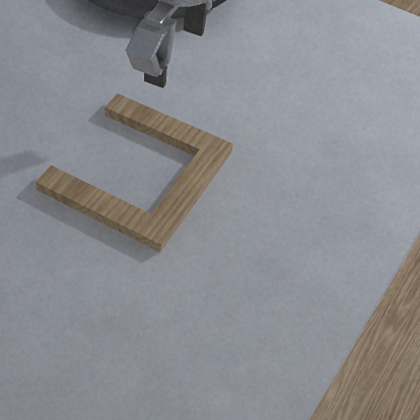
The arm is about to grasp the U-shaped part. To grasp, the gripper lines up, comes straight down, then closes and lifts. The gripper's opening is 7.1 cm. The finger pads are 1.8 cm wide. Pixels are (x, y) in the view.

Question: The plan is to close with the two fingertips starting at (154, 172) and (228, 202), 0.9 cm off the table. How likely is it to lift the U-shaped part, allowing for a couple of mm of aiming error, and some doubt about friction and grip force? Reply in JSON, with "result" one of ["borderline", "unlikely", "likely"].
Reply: {"result": "borderline"}
